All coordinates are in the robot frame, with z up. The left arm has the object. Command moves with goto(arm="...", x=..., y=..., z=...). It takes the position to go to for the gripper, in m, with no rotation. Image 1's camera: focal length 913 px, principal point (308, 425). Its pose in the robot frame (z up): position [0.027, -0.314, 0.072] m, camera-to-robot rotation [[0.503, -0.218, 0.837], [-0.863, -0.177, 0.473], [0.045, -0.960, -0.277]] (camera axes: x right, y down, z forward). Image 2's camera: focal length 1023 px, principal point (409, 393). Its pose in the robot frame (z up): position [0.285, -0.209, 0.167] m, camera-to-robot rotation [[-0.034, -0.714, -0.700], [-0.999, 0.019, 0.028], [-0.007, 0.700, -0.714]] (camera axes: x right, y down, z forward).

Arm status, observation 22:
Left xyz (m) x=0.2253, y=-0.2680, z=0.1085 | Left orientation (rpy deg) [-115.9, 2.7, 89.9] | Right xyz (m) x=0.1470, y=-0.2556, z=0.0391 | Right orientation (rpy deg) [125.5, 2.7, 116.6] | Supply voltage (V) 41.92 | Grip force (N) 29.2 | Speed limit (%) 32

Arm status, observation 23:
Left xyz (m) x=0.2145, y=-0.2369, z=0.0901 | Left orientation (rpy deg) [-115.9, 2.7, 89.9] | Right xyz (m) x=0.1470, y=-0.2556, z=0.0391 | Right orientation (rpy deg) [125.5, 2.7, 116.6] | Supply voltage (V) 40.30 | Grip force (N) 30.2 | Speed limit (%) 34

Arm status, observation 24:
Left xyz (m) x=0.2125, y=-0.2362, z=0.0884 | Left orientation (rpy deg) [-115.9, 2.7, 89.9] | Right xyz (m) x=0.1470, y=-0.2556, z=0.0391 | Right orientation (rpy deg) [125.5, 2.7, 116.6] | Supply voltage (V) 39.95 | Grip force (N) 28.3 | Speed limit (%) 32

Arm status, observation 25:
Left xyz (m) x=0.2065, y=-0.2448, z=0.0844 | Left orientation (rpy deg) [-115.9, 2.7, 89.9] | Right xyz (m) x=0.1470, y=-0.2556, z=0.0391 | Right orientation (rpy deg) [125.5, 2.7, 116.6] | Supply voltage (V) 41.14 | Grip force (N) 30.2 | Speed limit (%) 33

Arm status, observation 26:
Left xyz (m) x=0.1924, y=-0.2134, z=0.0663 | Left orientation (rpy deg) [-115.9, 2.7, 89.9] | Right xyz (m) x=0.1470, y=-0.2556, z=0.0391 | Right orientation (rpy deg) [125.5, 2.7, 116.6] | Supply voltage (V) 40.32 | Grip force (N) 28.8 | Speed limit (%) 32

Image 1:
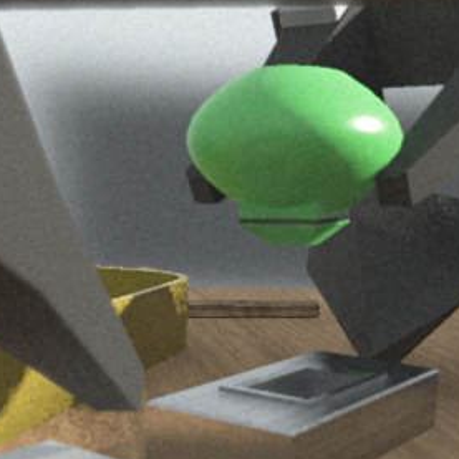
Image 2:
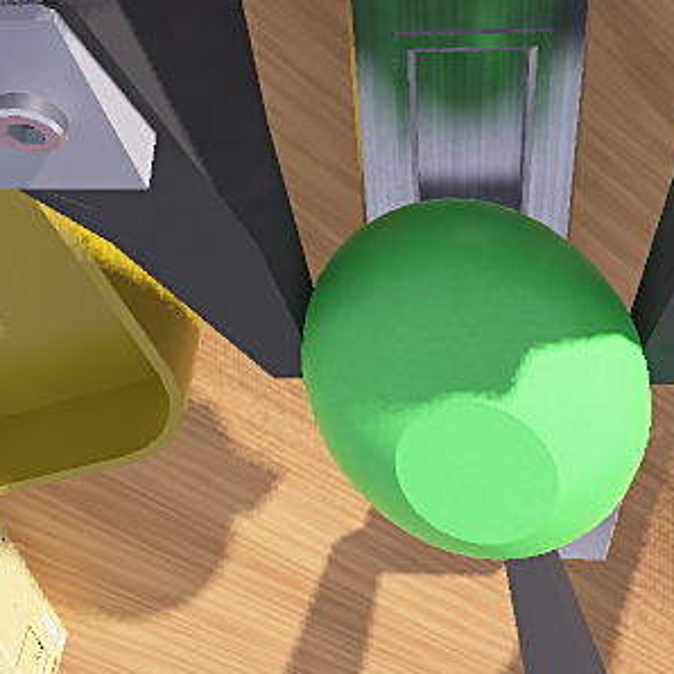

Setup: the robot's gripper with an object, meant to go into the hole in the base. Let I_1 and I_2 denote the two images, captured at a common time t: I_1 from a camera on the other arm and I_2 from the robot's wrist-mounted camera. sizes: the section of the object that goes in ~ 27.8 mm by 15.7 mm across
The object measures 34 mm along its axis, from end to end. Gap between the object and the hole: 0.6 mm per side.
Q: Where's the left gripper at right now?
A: x=0.1924, y=-0.2134, z=0.0663

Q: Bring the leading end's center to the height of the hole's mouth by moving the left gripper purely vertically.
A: goto(arm="left", x=0.1924, y=-0.2134, z=0.0361)
